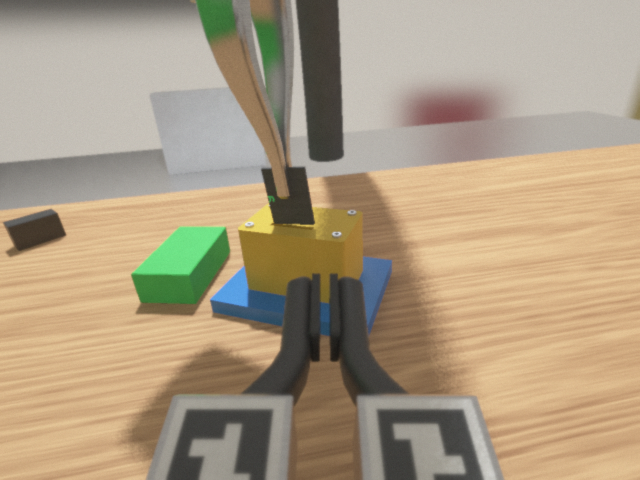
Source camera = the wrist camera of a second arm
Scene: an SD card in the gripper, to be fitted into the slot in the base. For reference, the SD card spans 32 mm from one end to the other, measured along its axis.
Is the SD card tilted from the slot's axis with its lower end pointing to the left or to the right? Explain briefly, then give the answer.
Lower end at x=294, y=223
10 mm back along its center line: x=290, y=207
If it were straight, that would be at x=292, y=206
The difference has a component of 1.8 px to the left
At about 1.89 px/mm, that's 1.8 / 1.89 = 1.0 mm
Its tail end leans asin(1.0 / 10) = 6° that way, so its lower end points to the right
=> right
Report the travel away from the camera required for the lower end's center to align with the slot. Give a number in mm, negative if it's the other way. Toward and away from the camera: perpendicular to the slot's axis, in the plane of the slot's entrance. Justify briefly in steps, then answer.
Lower end at x=294, y=223, slot at x=291, y=226
Gap along the axis ≈ 1.8 mm
Pushed straight in, it lands at x=294, y=226
Its miss has a component of 0.9 px nearer to the camera
Scale that way ≈ 0.78 px/mm
Offset = 0.9 / 0.78 = 1.2 mm
=> 1.2
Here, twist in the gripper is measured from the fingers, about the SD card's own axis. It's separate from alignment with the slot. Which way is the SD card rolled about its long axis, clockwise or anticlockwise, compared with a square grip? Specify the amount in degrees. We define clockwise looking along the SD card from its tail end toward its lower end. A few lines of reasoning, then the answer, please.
Across its lower end, its midline runs from x=274, y=223 to x=314, y=224
Square in the fingers, that would run from x=274, y=223 to x=314, y=224
So it's rolled about 0°
=> 0 degrees
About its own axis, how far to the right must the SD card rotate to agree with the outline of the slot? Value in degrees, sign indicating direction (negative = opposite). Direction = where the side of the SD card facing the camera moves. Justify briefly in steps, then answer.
Across its lower end, its midline runs from x=274, y=223 to x=314, y=224
Matched to the slot, that would run from x=274, y=223 to x=314, y=224
So it's rolled about 0°
=> 0
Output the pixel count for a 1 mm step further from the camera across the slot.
0.8
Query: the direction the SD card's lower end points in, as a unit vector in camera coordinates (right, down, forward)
[0.14, 0.86, 0.49]
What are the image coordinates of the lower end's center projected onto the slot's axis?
x=291, y=223
